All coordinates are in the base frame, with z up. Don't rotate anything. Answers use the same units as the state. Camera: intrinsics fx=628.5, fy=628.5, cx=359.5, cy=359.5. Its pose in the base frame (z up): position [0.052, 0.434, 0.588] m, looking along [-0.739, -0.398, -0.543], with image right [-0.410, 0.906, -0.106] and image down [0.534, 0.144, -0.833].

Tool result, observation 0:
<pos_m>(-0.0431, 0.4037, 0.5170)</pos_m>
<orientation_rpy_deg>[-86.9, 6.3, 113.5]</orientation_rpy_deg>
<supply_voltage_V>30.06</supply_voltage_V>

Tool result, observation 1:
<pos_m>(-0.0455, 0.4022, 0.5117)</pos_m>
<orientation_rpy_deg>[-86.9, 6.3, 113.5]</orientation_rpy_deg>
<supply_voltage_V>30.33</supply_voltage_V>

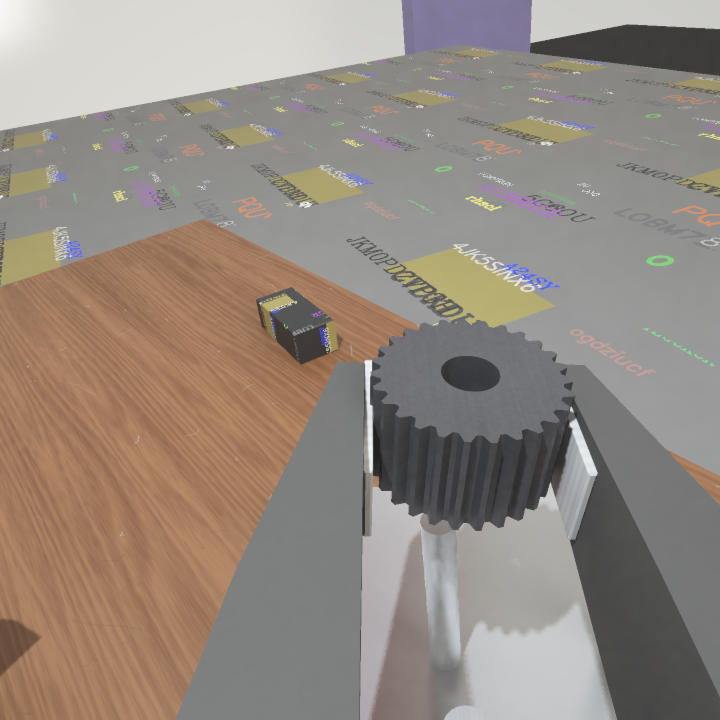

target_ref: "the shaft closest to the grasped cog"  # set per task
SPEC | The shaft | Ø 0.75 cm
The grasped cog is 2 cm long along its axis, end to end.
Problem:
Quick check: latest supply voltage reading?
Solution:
30.33 V
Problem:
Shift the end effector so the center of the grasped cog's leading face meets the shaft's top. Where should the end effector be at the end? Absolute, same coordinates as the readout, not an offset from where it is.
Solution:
(-0.0461, 0.3970, 0.4920)
